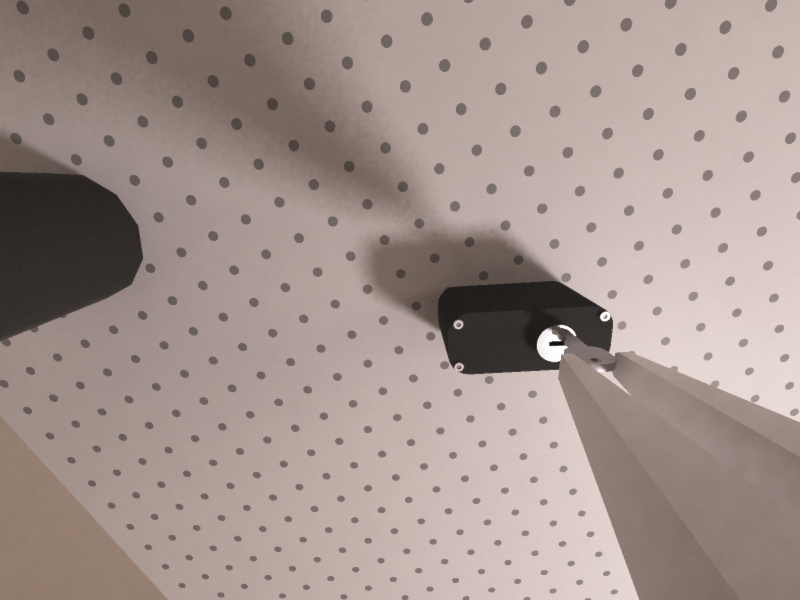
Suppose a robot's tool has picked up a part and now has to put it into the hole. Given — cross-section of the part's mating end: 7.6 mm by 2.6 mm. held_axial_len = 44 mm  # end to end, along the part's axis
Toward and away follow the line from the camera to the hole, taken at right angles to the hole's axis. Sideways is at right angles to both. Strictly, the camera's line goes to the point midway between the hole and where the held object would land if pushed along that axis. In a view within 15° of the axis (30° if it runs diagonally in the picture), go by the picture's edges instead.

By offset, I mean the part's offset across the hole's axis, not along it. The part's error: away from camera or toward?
Toward the camera.

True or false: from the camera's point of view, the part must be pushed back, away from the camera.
True

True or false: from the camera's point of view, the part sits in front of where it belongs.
True

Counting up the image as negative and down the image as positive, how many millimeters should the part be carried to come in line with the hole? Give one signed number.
+5.2 mm

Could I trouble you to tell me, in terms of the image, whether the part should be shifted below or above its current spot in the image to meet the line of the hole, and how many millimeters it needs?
Below, 5.2 mm
